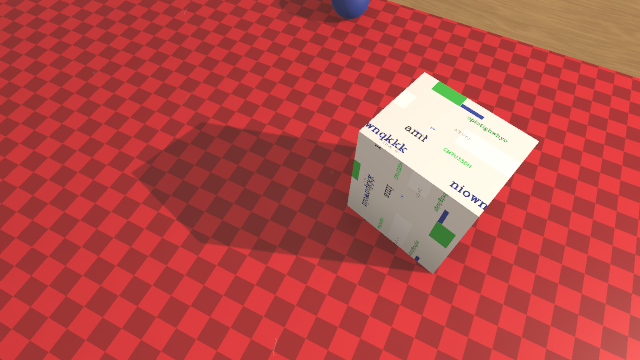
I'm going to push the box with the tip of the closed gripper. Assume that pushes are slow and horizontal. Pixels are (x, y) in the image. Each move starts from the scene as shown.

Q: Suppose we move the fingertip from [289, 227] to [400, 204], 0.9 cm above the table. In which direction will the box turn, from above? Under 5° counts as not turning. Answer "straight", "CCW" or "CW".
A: CW

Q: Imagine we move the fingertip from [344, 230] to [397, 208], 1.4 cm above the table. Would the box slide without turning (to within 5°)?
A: Yes

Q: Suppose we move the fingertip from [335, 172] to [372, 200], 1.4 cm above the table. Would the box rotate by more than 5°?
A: Yes.
